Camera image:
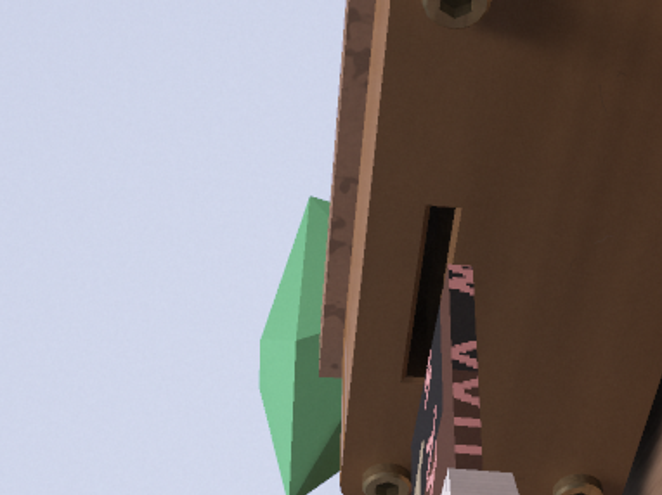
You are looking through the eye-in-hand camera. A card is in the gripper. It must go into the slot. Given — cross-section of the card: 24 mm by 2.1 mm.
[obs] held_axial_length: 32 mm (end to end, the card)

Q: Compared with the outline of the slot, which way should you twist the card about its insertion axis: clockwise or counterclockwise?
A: Twist it counterclockwise.
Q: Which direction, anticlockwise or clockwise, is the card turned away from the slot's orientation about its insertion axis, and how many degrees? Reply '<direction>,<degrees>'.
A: clockwise,2
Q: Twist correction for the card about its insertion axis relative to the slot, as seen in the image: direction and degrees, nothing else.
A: counterclockwise 2°
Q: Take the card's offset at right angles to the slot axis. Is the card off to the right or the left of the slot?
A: It's off to the right.
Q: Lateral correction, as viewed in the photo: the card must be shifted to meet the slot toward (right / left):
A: Left
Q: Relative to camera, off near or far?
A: Near
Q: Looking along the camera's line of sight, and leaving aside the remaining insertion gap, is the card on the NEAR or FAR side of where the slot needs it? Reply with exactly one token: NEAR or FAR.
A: NEAR
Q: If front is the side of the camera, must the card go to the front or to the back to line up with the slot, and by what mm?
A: To the back, 10 mm.
